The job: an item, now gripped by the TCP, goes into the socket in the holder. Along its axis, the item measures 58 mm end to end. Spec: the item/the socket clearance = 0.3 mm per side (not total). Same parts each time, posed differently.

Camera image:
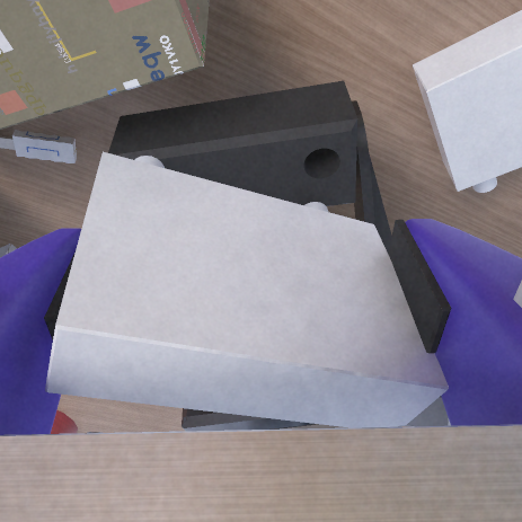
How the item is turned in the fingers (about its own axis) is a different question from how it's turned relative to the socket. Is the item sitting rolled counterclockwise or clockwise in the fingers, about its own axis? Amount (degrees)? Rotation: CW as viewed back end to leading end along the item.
clockwise, 22.0 degrees
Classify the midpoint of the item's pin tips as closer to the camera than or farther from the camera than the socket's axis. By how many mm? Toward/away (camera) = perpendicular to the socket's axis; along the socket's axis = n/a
farther, 2.8 mm
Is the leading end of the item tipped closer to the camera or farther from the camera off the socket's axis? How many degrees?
farther, 3.8 degrees
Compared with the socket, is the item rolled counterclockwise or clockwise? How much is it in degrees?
clockwise, 29.8 degrees
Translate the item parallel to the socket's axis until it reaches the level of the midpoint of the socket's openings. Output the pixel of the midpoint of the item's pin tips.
(234, 184)

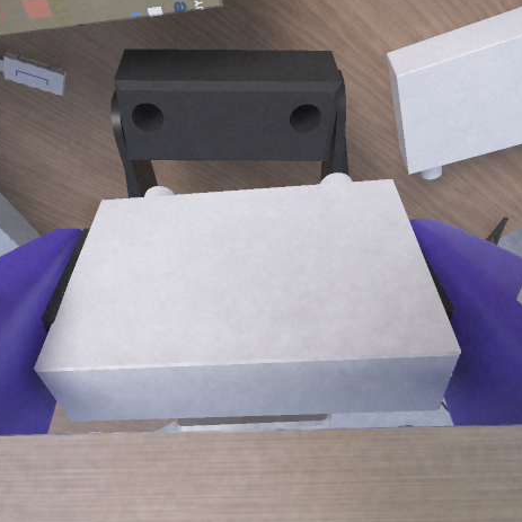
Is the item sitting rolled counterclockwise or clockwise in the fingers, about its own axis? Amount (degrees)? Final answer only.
counterclockwise, 4.2 degrees
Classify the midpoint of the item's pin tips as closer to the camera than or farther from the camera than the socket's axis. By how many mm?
farther, 5.7 mm
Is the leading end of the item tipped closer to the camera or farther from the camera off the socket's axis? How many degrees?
farther, 4.7 degrees
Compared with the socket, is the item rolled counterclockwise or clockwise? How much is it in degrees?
counterclockwise, 6.6 degrees
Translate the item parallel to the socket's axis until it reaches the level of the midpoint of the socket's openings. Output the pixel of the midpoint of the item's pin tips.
(245, 135)

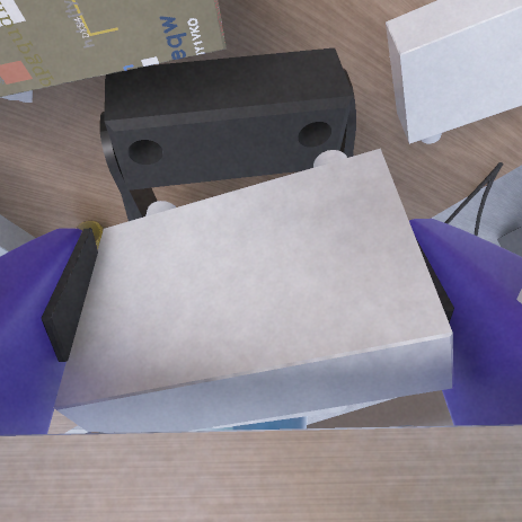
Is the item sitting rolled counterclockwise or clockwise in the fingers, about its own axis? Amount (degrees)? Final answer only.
counterclockwise, 18.0 degrees
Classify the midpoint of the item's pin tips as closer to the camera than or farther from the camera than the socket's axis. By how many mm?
farther, 3.0 mm
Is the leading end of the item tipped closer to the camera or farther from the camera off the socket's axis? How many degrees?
farther, 13.2 degrees
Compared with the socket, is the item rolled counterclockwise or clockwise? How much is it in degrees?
counterclockwise, 18.0 degrees
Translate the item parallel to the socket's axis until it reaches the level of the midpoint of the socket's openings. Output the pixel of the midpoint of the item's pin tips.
(236, 150)

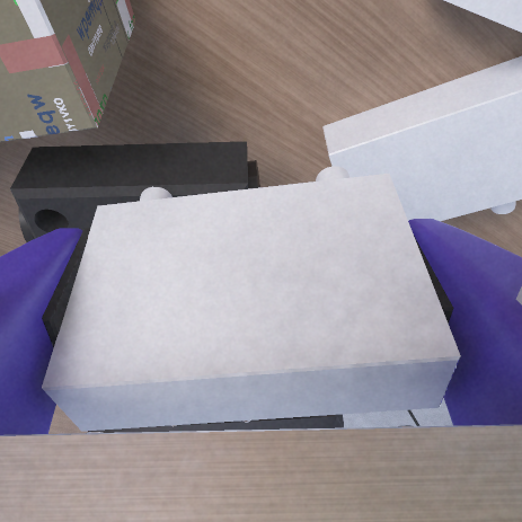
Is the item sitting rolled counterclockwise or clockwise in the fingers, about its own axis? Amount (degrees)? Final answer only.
counterclockwise, 6.0 degrees
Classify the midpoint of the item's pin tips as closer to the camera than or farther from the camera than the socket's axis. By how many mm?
closer, 15.8 mm
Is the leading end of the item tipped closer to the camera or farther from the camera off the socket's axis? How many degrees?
0.0 degrees
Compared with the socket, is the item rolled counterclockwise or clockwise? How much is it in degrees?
counterclockwise, 6.0 degrees
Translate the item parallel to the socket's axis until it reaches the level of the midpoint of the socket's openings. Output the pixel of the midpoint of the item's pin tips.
(243, 187)

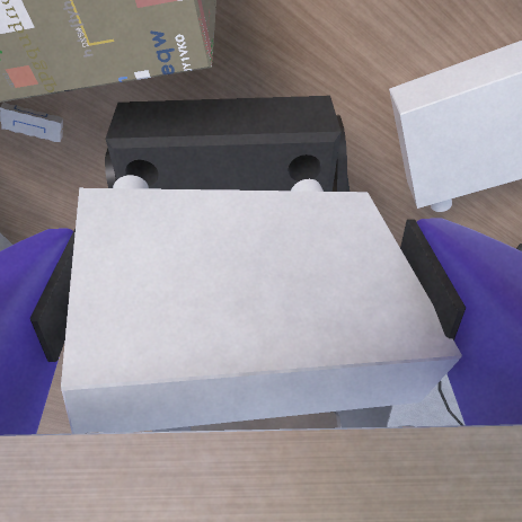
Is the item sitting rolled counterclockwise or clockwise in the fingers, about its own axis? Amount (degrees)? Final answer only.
clockwise, 10.5 degrees
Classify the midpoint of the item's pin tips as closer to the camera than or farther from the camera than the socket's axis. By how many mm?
closer, 2.8 mm
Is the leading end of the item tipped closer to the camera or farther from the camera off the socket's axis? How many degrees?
0.0 degrees
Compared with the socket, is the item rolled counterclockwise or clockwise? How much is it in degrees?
clockwise, 10.5 degrees
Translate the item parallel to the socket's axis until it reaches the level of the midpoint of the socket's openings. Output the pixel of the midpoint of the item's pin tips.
(222, 162)

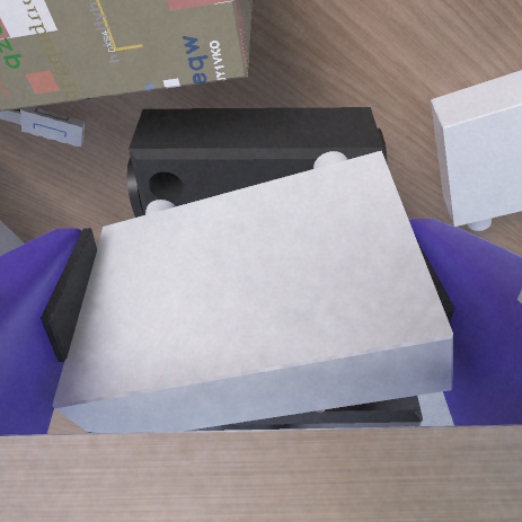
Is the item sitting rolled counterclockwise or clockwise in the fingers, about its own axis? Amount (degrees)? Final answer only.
counterclockwise, 16.9 degrees
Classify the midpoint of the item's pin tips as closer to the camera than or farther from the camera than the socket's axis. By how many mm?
closer, 0.2 mm
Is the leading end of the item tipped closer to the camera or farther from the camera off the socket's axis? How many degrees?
farther, 0.1 degrees
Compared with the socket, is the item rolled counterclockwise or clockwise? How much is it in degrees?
counterclockwise, 16.9 degrees
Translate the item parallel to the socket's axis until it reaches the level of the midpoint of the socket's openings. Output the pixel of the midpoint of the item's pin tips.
(243, 185)

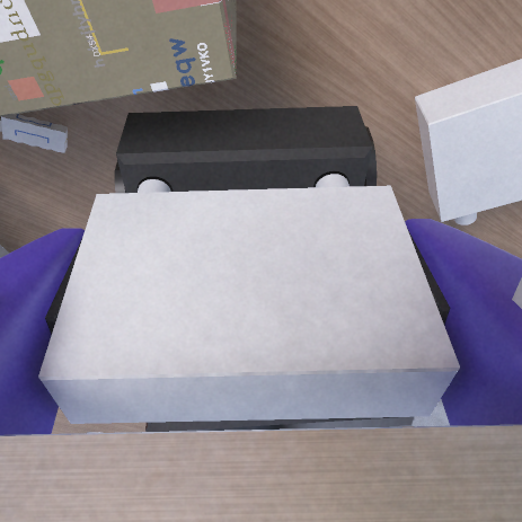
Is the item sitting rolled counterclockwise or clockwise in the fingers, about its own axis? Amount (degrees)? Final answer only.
0.0 degrees
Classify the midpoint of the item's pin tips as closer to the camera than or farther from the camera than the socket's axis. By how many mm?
0.0 mm
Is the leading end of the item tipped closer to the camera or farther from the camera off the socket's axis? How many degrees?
0.0 degrees
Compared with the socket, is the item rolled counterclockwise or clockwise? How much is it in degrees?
0.0 degrees
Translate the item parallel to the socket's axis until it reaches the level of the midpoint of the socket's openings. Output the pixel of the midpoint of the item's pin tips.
(243, 188)

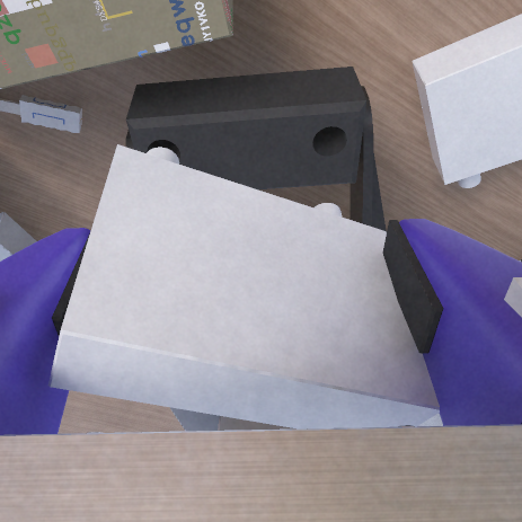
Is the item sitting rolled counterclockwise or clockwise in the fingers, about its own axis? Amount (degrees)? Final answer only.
clockwise, 23.9 degrees
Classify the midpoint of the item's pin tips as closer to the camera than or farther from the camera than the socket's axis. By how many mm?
farther, 3.1 mm
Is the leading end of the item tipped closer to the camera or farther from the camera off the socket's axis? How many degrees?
0.0 degrees
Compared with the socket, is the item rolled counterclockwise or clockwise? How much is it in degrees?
clockwise, 26.9 degrees
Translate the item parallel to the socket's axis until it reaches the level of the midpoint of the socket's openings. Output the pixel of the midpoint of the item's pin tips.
(246, 157)
